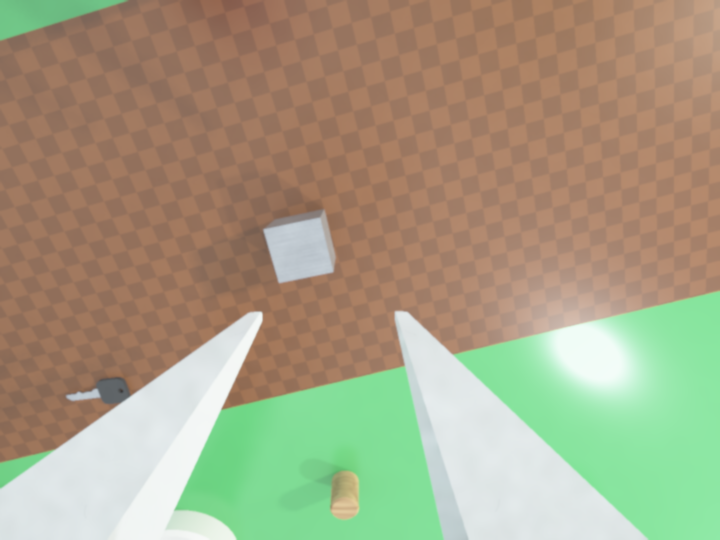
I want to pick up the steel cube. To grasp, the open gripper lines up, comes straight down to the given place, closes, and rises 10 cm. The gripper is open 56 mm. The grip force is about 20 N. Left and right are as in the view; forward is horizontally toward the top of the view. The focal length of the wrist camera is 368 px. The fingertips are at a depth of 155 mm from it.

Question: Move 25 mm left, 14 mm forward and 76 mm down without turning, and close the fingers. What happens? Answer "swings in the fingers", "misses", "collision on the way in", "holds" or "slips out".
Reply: holds

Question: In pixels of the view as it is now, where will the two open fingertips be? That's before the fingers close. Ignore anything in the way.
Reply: [247, 240] and [340, 240]

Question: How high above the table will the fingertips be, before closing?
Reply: 22 mm
